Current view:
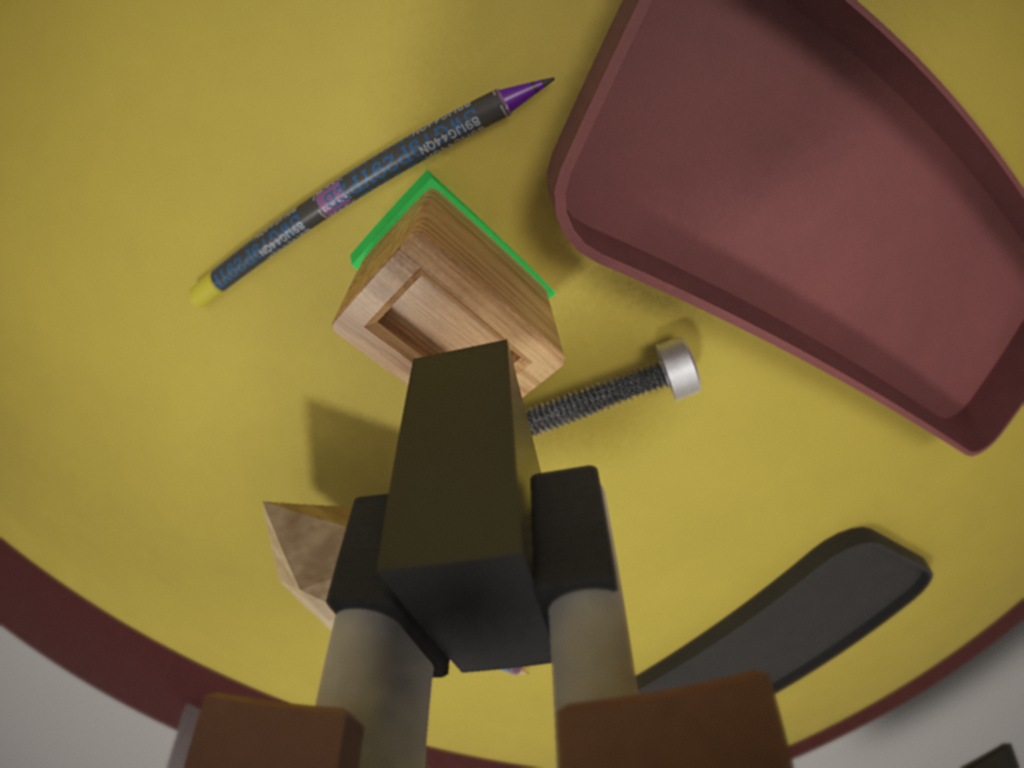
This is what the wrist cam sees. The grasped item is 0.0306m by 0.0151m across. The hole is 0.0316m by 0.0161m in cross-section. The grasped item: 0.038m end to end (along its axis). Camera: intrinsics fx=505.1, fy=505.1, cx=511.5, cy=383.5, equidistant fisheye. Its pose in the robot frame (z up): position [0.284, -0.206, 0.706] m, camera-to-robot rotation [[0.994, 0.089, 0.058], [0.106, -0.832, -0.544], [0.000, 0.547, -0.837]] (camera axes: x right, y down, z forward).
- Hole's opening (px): (449, 344)
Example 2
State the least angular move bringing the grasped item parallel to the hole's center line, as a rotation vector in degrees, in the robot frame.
[0, 1, 0]
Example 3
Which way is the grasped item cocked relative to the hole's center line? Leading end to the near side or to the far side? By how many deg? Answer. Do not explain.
Near side, 0.4°
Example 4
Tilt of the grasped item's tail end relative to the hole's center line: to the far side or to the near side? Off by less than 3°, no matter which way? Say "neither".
neither
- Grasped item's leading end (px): (483, 421)
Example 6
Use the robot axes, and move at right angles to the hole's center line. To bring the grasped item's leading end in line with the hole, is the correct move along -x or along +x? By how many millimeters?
-x, 6.8 mm
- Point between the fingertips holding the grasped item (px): (488, 534)
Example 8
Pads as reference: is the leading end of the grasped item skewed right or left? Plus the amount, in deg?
Left, 2.1°
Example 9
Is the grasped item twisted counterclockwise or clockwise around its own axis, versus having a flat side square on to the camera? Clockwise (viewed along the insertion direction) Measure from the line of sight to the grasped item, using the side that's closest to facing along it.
Counterclockwise
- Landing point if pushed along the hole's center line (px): (480, 322)
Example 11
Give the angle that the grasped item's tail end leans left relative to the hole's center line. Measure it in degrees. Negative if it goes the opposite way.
+0.9
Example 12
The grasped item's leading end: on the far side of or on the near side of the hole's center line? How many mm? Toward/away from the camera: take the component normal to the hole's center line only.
Near side, 6.2 mm
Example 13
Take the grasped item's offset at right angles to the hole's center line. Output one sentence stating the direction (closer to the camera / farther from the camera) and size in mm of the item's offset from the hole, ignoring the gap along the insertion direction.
The item is 6.2 mm closer to the camera.
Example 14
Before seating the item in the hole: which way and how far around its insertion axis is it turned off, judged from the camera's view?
clockwise 32.1°
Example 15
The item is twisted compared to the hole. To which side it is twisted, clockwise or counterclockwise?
Clockwise
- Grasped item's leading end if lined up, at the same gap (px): (442, 447)
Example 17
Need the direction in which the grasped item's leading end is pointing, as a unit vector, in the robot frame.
[-0.05, 0.06, -1.00]
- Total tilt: 1.0°
